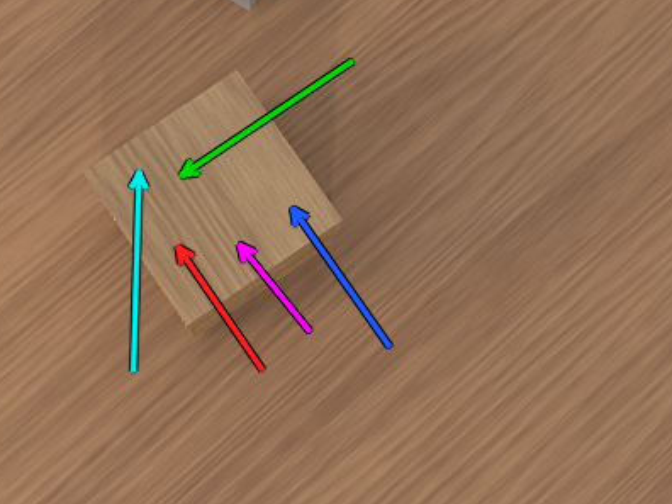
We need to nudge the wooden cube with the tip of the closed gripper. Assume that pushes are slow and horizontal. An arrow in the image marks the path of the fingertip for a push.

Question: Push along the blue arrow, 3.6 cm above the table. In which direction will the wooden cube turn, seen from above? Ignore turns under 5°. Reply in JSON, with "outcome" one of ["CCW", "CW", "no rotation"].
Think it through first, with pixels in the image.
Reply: The push goes from [389, 345] to [293, 209].
In the image, it goes mostly up.
The center of mass is at [214, 210]. Projected to the push's height, it's at [213, 204].
The push's line passes right of the center of mass.
Pushing up, right of the center of mass, turns it counterclockwise.
Answer: {"outcome": "CCW"}
